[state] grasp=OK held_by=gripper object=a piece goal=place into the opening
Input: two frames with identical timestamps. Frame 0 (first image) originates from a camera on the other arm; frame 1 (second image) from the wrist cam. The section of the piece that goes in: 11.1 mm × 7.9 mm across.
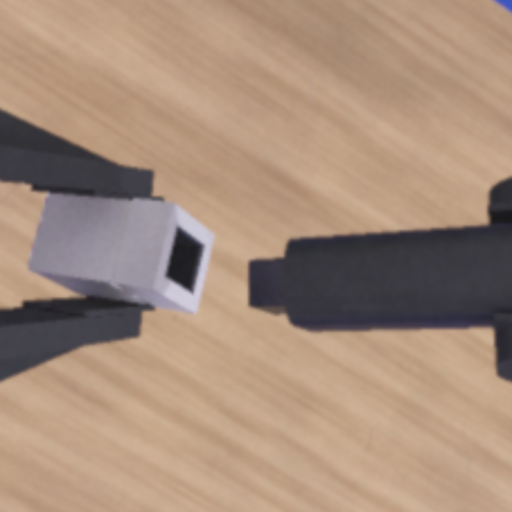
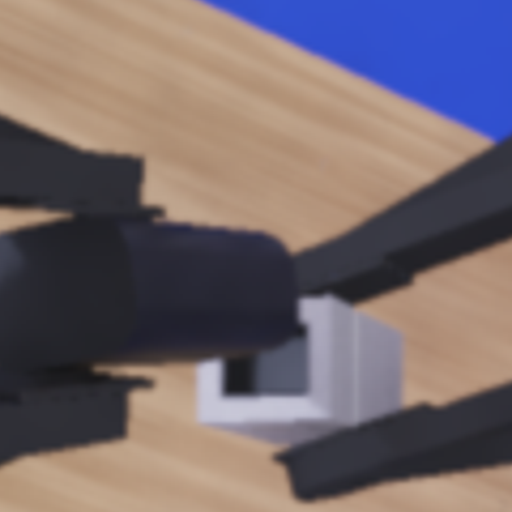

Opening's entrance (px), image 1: (185, 260)
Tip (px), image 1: (260, 288)
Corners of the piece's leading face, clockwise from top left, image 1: (248, 260), (271, 270), (270, 314), (248, 306)
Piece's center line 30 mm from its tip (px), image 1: (444, 279)
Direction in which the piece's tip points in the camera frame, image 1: [-0.90, 0.06, 0.44]
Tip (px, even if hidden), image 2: (251, 299)
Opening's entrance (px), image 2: (263, 360)
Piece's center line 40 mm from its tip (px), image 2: (95, 294)
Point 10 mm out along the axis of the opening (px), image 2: (230, 348)
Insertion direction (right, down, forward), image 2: [0.47, 0.20, 0.86]
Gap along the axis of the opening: 18.1 mm
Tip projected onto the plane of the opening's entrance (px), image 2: (310, 324)
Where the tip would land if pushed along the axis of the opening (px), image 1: (164, 274)
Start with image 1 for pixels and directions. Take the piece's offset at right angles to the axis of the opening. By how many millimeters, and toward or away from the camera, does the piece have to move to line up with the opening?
7.4 mm away from the camera.
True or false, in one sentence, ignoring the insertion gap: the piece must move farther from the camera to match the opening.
True, it must move farther from the camera.
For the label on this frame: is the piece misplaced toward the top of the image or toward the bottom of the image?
Bottom
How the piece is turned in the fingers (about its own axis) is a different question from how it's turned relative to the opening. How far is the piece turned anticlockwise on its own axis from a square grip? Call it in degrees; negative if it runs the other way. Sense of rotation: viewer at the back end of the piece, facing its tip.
+15.1
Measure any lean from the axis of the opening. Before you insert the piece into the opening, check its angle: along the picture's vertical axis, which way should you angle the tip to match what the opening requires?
Up
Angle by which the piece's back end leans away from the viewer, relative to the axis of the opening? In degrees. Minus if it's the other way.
+1.0
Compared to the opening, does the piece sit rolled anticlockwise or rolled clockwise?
Anticlockwise
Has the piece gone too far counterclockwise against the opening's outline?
Yes
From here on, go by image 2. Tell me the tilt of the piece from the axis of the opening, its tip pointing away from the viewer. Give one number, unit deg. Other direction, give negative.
+5.2
